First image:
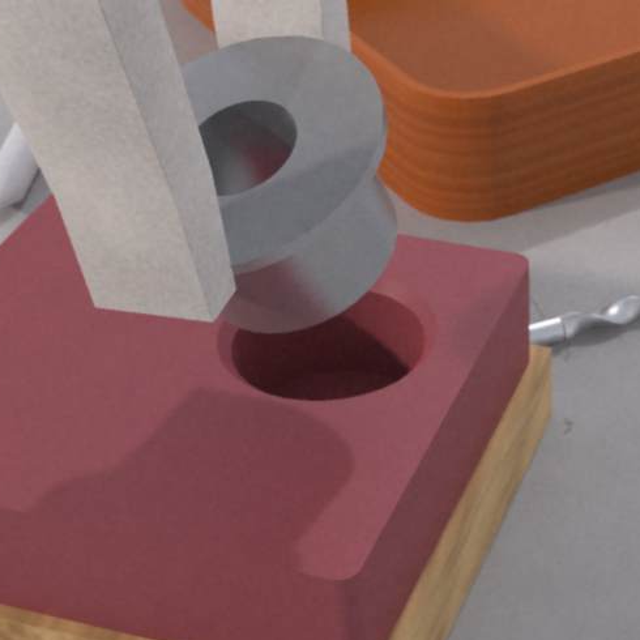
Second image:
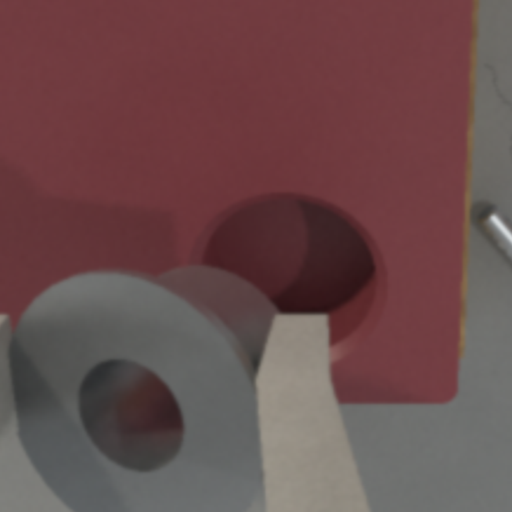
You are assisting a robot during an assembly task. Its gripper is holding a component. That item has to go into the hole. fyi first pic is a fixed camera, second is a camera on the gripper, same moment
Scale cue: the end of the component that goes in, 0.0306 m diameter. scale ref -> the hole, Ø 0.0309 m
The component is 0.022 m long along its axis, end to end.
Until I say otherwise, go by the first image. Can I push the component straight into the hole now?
Not yet. Swing the component's rear end 17° to the right and 15° away from the viewer, pivoting on its leading end. Shift the component 3.1 mm to the right and 9.5 mm away from the viewer. Then slide it straight in.

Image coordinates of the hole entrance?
[327, 332]

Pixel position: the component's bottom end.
[298, 247]

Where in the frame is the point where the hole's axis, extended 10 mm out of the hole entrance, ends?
[322, 280]

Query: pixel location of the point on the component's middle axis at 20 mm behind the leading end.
[244, 157]

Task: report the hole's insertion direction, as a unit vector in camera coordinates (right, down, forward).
[0.01, 0.79, 0.62]

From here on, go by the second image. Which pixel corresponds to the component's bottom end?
[212, 359]

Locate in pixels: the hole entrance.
[288, 284]

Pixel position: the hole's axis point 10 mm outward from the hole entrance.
[282, 312]

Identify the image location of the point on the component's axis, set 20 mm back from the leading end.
[138, 410]

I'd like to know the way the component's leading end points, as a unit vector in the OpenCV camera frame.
[0.32, -0.30, 0.90]

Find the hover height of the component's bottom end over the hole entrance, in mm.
22.5 mm

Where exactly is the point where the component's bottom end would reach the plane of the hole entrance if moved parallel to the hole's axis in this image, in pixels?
[231, 291]

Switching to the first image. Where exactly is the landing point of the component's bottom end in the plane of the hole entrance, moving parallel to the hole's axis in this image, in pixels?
[311, 370]
